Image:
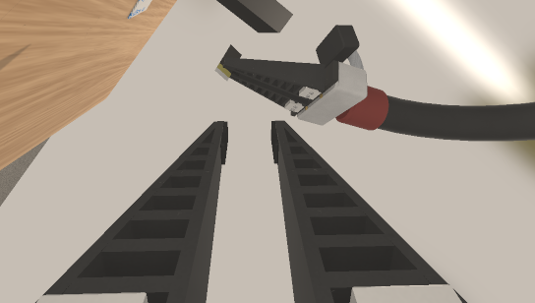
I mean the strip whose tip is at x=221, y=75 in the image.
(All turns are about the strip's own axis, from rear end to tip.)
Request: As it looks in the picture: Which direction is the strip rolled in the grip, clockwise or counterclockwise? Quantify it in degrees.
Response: 25° clockwise
